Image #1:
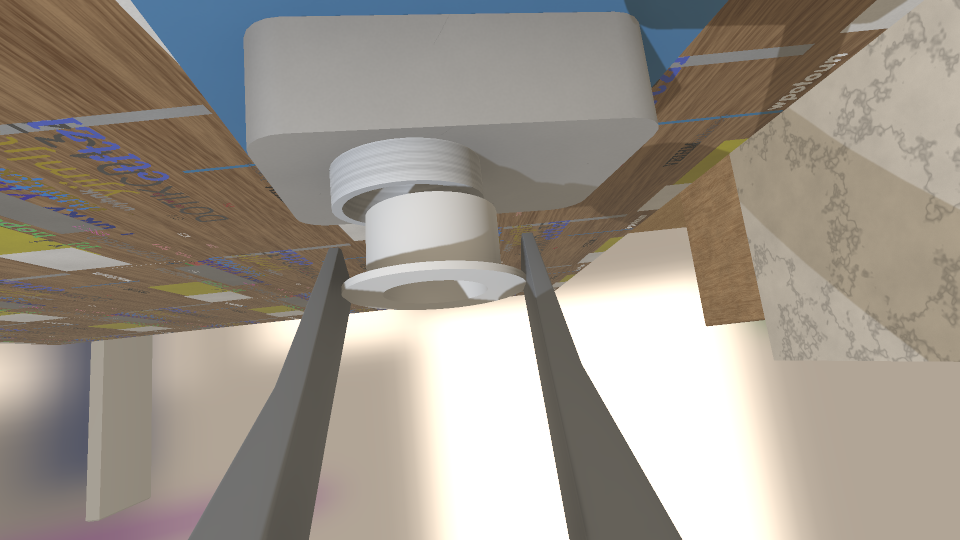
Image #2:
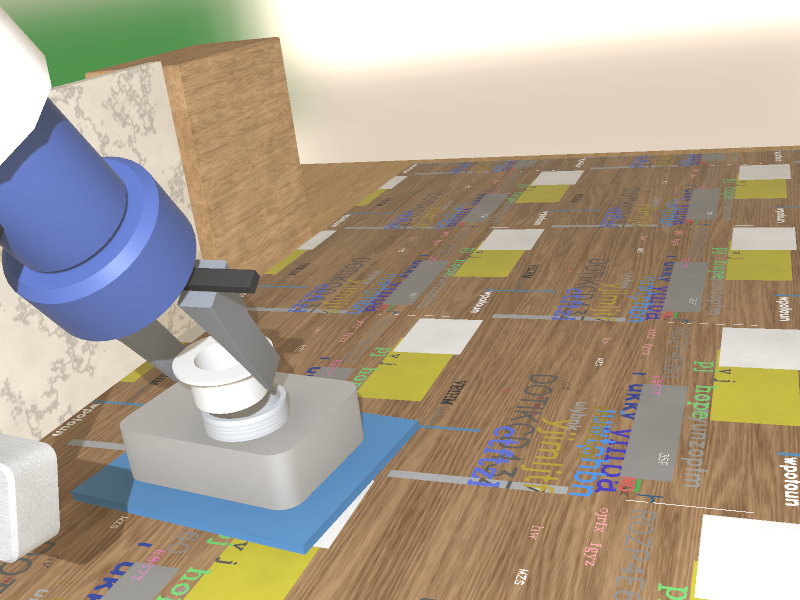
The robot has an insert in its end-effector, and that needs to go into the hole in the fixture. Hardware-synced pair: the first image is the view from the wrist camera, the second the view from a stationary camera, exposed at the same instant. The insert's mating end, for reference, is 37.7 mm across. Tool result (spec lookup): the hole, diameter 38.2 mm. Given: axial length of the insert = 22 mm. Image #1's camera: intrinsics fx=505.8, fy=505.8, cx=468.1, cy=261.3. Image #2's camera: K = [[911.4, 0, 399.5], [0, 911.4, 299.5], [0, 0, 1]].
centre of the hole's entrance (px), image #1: (409, 207)
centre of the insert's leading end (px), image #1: (431, 217)
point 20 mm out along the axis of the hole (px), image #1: (415, 274)
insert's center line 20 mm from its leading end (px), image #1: (435, 284)
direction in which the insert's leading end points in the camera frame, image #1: [-0.07, -0.96, 0.27]
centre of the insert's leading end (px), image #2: (231, 393)
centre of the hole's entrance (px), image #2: (243, 400)
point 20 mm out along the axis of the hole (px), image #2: (236, 365)
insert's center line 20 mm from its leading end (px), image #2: (223, 359)
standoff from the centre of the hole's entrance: 4 mm
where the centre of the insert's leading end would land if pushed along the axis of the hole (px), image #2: (233, 399)
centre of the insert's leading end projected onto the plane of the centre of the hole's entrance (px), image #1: (430, 204)
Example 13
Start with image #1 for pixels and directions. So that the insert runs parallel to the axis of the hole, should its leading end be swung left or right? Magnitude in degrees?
left, 2 degrees
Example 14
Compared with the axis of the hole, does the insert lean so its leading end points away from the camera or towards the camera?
away
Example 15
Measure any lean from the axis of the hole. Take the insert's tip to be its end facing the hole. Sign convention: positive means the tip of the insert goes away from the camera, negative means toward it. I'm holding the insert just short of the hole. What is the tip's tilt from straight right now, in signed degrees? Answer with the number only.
5
